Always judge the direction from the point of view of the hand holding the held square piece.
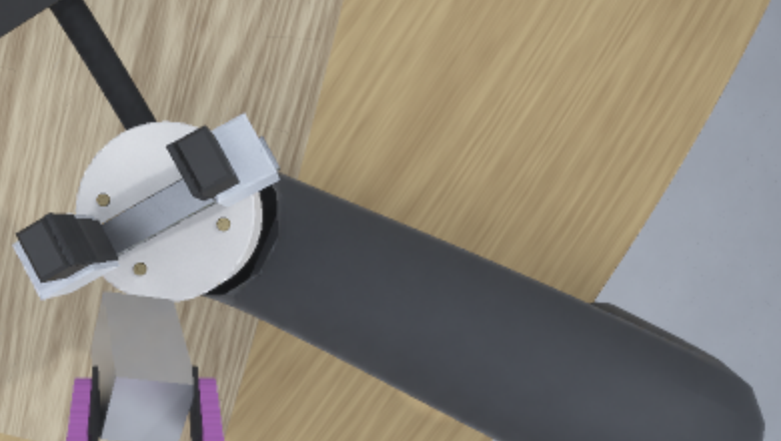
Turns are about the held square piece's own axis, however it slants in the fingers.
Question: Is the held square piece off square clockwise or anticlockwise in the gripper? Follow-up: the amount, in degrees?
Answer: 12 deg clockwise
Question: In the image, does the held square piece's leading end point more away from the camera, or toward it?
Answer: Away
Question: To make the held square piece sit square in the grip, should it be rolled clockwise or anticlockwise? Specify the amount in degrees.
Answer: 12 deg anticlockwise
